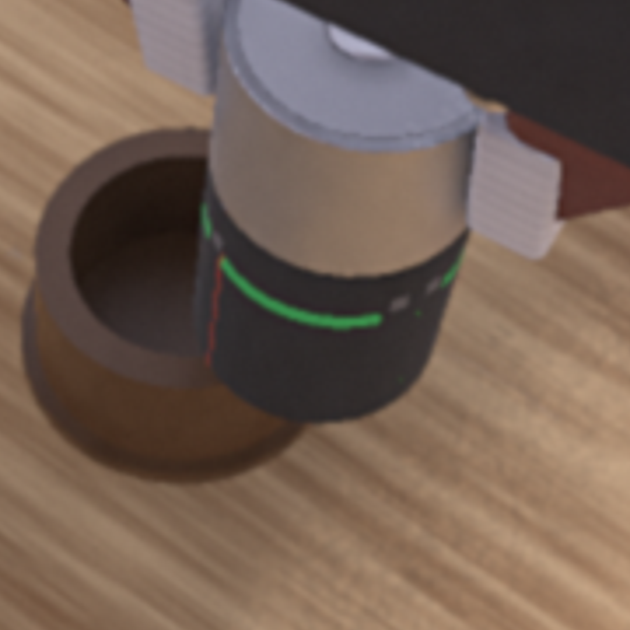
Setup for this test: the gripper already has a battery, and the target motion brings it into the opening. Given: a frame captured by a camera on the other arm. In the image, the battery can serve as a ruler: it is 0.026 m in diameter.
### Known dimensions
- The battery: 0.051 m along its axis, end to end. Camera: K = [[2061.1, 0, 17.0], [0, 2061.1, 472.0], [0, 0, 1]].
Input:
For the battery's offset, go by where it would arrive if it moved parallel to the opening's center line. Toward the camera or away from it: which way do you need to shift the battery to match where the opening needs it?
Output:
Away
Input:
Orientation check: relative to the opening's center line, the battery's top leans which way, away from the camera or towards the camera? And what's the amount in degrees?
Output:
0 deg
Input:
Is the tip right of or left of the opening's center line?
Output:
right
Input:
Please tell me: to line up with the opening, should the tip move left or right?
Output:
left
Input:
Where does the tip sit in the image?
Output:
(315, 318)
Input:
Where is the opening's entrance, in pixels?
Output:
(186, 253)
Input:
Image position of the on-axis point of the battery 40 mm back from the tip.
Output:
(361, 94)
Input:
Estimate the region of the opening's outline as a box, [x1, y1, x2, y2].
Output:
[69, 155, 305, 355]
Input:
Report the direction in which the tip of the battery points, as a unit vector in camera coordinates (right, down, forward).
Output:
[0.03, 0.44, 0.90]
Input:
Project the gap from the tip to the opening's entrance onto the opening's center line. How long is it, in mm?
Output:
6.9 mm
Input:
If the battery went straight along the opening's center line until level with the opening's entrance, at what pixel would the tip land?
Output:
(308, 350)
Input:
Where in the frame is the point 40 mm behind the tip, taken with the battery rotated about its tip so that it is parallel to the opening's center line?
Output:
(361, 94)
